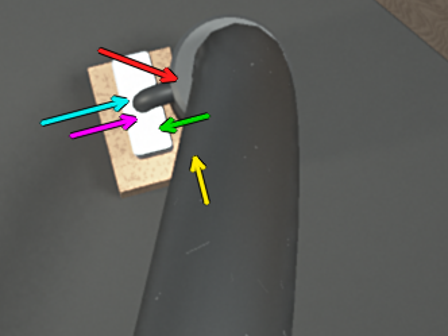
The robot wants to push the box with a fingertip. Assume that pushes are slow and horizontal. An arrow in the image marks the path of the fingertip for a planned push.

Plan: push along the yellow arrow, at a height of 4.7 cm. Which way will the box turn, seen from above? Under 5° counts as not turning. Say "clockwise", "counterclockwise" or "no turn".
counterclockwise
